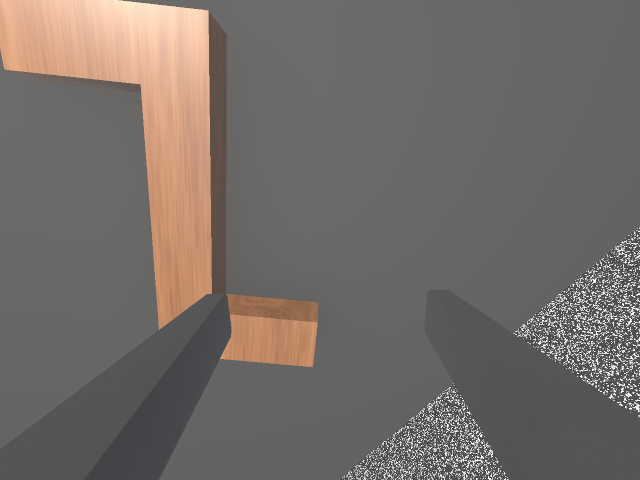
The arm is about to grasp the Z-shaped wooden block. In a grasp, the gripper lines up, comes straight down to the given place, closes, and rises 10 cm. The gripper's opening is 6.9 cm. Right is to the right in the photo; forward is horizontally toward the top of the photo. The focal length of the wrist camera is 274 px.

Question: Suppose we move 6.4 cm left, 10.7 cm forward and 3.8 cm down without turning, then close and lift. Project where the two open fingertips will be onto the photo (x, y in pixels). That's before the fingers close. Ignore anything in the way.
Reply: (69, 8) and (250, 1)

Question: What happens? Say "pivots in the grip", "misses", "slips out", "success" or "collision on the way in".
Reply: collision on the way in
